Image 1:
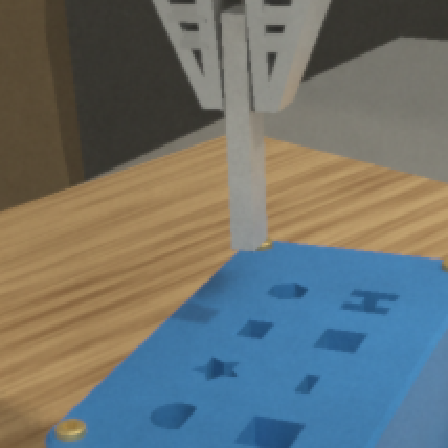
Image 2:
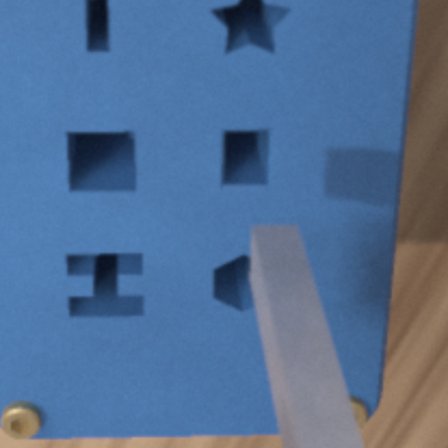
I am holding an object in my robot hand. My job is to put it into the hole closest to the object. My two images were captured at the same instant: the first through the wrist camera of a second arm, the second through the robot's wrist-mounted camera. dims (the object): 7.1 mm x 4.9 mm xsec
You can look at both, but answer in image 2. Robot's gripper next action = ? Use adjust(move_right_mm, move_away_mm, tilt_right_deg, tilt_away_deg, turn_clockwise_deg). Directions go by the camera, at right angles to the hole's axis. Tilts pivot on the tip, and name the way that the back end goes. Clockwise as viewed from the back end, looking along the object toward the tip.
adjust(-0.5, -0.1, 0, 0, 0)
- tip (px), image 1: x=249, y=244
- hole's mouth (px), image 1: x=254, y=327
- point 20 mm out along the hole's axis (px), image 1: x=251, y=239
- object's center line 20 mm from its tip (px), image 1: x=245, y=149
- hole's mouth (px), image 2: x=246, y=159
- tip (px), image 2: x=273, y=251
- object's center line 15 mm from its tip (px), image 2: x=298, y=356
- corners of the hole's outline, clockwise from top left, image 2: x=224, y=132, x=270, y=131, x=268, y=186, x=223, y=186
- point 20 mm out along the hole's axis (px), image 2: x=270, y=259
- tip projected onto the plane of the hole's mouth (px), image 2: x=250, y=159
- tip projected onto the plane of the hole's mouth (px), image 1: x=252, y=327
